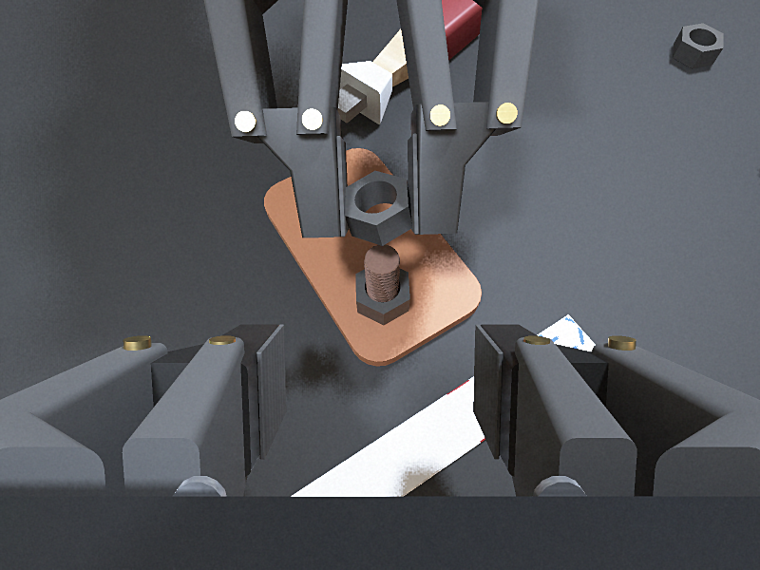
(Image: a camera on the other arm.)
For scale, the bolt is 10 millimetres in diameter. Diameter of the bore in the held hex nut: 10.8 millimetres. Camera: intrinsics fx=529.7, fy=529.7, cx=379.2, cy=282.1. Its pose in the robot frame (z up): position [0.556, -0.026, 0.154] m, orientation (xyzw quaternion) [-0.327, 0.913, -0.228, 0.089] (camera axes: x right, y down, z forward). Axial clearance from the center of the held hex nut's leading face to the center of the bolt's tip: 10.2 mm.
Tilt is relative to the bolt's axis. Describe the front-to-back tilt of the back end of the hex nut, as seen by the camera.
Leaning away from the camera
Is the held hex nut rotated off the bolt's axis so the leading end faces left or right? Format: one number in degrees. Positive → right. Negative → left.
10
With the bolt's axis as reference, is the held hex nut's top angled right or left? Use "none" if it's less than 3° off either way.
Left
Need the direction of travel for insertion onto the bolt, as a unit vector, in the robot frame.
[0.00, 0.00, -1.00]
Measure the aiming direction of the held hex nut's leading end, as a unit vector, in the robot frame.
[-0.19, -0.04, -0.98]
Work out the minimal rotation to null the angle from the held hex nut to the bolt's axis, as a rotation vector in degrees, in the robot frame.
[2, -11, 0]
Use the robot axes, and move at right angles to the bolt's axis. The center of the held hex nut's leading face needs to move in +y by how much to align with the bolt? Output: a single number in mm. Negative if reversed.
5
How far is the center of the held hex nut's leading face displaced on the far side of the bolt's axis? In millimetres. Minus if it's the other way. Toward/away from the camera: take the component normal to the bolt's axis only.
6
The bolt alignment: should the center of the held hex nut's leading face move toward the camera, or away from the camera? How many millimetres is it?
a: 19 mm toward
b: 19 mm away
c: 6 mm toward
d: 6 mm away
c
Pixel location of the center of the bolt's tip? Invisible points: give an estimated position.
(382, 258)
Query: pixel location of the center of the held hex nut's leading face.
(381, 218)
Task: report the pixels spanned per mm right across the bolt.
3.7
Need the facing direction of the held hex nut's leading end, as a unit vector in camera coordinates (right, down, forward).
[0.18, 0.55, 0.82]
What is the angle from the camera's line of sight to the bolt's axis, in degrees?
31
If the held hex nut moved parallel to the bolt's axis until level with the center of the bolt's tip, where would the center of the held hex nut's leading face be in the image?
(382, 240)
